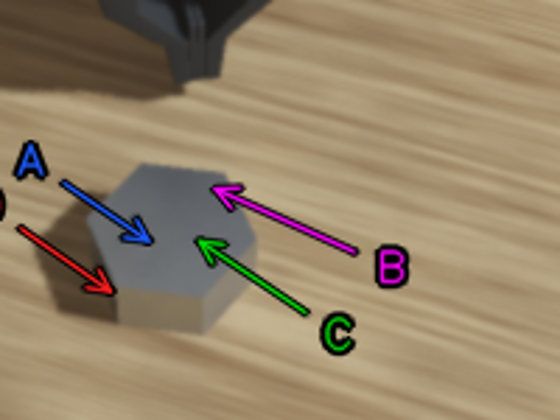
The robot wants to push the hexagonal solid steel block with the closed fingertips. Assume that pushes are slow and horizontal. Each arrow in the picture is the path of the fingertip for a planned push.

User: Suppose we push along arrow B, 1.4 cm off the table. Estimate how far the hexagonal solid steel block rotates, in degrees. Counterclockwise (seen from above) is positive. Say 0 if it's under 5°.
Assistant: 20
